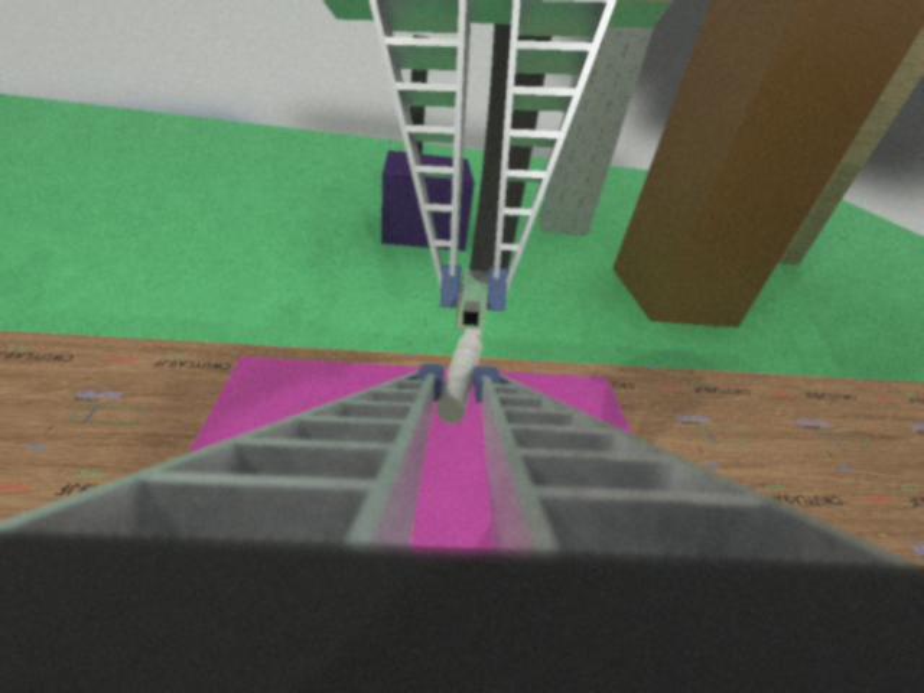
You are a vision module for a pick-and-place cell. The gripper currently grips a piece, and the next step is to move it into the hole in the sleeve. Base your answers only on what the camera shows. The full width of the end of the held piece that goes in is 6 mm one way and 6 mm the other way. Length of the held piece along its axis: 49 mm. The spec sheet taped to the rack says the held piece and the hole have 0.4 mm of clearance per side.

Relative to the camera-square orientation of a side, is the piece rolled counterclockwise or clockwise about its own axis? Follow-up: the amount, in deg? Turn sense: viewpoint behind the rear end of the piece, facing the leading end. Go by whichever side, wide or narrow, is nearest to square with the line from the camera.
Hard to tell from this view: somewhere between 9 degrees clockwise and 19 degrees counterclockwise. A closer look or another angle would help.
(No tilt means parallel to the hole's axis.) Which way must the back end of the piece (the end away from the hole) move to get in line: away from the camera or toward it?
Away from the camera
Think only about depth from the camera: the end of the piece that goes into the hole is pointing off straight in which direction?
Away from the camera
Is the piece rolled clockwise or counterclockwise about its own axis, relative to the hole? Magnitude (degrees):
Hard to tell from this view: probably between 18 degrees clockwise and 10 degrees counterclockwise. A closer look or another angle would help.
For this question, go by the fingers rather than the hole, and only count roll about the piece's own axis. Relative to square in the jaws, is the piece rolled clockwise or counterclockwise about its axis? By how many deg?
Can't tell exactly from this view: probably between 22 degrees clockwise and 6 degrees counterclockwise. A closer look or another angle would help.
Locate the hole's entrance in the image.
(470, 318)
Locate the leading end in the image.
(473, 334)
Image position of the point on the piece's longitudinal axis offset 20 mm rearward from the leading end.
(465, 360)
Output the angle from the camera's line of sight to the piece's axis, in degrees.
30 degrees
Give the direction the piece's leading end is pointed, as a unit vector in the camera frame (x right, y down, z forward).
[0.17, -0.50, 0.85]
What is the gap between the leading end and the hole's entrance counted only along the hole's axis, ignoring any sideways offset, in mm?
11.3 mm
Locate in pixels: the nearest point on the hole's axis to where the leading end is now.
(468, 332)
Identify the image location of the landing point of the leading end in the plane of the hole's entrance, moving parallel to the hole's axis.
(475, 320)
